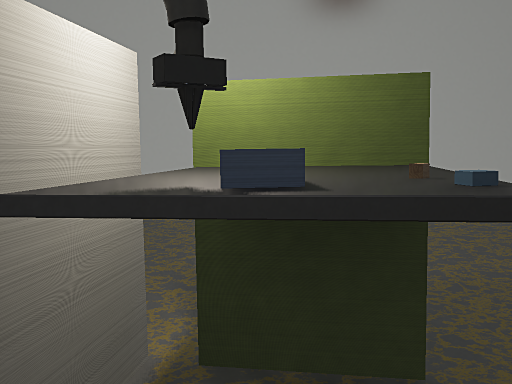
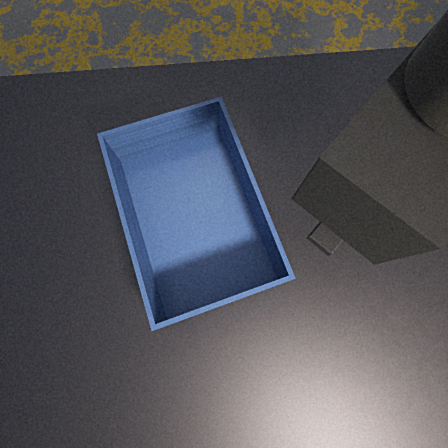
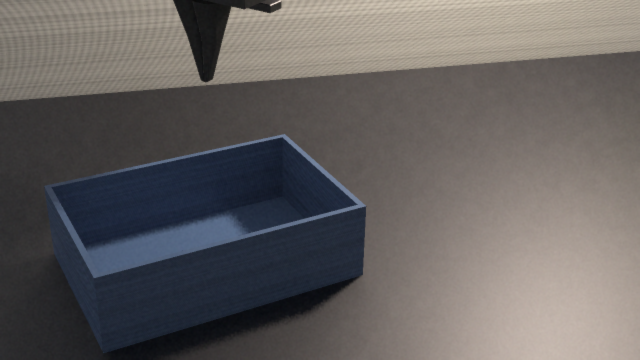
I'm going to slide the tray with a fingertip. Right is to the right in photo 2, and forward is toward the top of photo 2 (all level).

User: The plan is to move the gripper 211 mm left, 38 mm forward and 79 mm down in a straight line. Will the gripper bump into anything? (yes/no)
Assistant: yes
